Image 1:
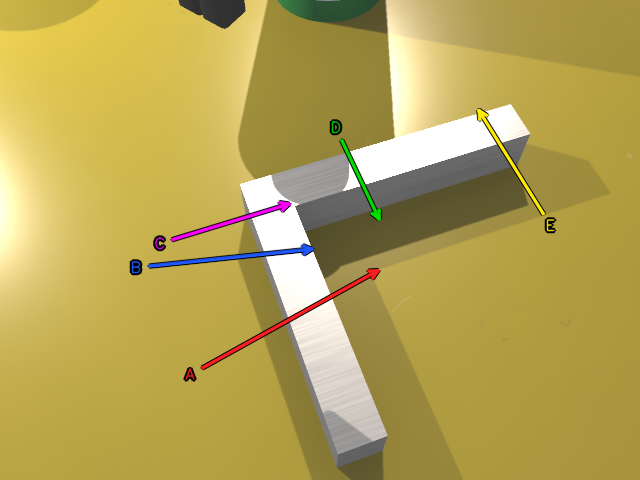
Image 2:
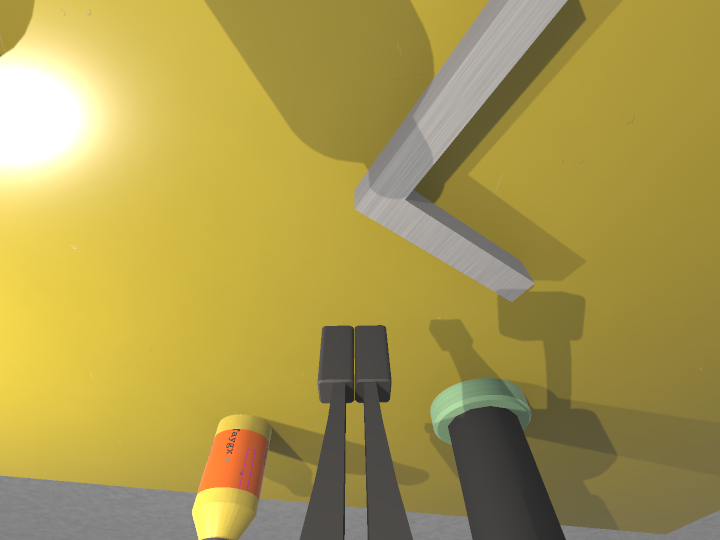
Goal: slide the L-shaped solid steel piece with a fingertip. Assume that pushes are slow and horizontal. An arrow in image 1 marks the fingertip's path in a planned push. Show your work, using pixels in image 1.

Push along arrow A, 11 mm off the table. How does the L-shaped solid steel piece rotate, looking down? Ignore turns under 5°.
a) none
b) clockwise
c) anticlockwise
Center of mass: [357, 237]
Path: [202, 367] to [377, 270]
Looking along the push, its line passes 18 mm right of the center of mass.
Pushing on the right turns it counterclockwise.
Answer: c
